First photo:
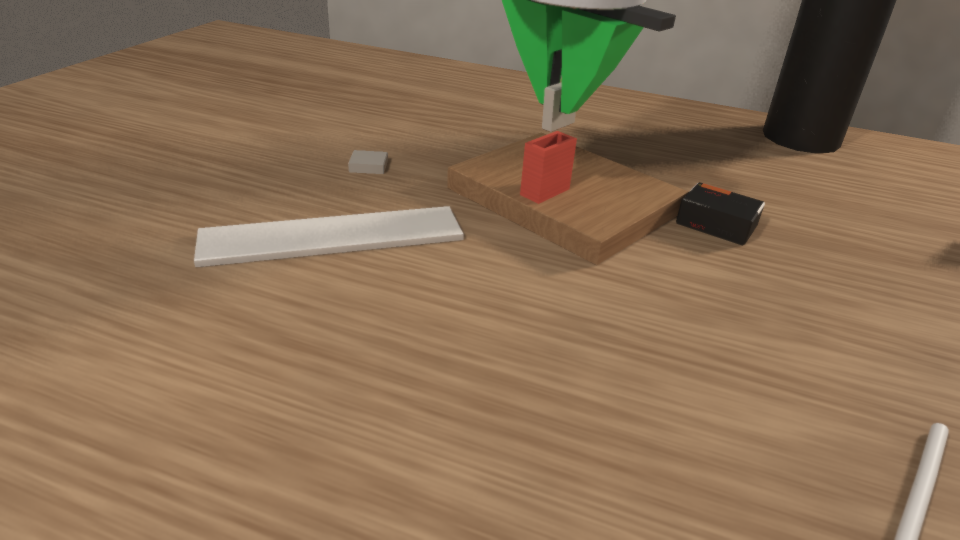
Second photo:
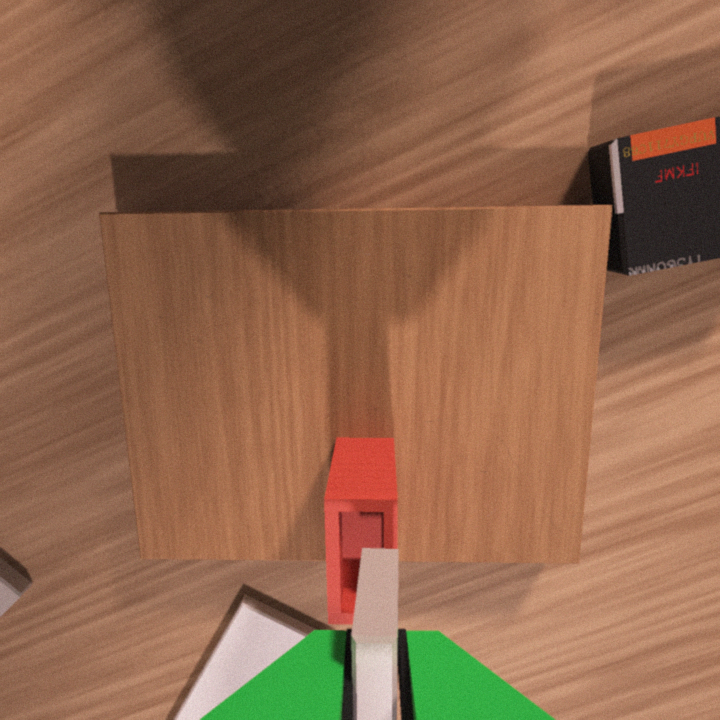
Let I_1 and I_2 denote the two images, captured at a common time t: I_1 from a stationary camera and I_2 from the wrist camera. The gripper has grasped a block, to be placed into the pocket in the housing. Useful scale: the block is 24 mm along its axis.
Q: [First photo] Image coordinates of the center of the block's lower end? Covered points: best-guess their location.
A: (558, 126)

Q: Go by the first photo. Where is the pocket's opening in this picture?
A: (551, 140)

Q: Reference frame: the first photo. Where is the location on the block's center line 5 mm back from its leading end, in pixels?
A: (559, 117)

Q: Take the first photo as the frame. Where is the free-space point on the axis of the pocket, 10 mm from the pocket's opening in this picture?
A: (553, 123)

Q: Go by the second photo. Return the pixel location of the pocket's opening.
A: (361, 563)

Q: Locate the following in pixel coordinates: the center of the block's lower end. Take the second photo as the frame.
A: (380, 596)

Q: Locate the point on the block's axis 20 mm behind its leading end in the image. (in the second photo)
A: (375, 680)

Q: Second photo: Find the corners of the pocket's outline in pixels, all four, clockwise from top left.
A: (338, 511), (383, 511), (384, 613), (340, 613)

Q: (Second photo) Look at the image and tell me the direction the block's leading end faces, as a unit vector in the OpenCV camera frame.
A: [0.08, -0.25, 0.96]

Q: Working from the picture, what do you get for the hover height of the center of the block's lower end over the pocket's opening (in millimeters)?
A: 9.7 mm

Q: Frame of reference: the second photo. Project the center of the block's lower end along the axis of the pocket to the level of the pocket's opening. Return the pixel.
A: (380, 565)

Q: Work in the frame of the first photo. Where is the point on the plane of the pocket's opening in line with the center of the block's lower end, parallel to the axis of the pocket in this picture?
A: (556, 142)

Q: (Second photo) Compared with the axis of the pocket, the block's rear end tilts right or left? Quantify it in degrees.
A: Left, 2°

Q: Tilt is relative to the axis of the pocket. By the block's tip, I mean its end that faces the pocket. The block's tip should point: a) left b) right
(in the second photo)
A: a
